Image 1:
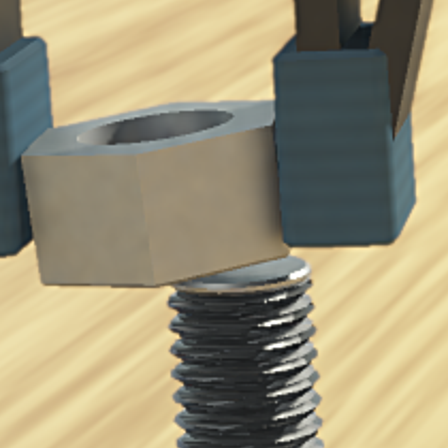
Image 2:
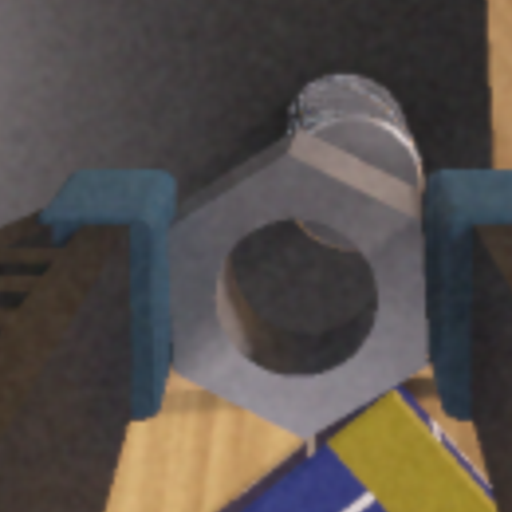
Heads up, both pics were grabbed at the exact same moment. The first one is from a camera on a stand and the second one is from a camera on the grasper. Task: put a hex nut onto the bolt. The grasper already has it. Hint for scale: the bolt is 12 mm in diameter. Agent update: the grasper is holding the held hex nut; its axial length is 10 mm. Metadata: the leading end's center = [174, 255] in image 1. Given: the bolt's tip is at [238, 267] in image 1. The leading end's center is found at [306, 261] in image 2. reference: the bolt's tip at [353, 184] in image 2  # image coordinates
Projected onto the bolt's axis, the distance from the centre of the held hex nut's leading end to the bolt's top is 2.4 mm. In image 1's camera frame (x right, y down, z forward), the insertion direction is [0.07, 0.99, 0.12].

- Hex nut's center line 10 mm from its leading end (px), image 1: [155, 129]
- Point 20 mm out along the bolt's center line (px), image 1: [221, 17]
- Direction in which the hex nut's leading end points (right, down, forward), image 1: [0.14, 0.98, 0.11]
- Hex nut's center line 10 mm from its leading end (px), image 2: [296, 297]
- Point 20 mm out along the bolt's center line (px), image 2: [364, 246]
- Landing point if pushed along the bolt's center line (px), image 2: [306, 253]
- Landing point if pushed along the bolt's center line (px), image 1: [176, 286]
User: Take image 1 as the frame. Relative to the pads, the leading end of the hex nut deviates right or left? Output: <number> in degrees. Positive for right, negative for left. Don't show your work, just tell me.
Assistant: 4
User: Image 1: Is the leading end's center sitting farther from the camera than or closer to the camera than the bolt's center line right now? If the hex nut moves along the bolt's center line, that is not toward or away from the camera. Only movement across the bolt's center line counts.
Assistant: Closer
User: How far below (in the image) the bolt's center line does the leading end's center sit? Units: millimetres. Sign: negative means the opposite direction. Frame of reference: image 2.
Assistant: 5.9
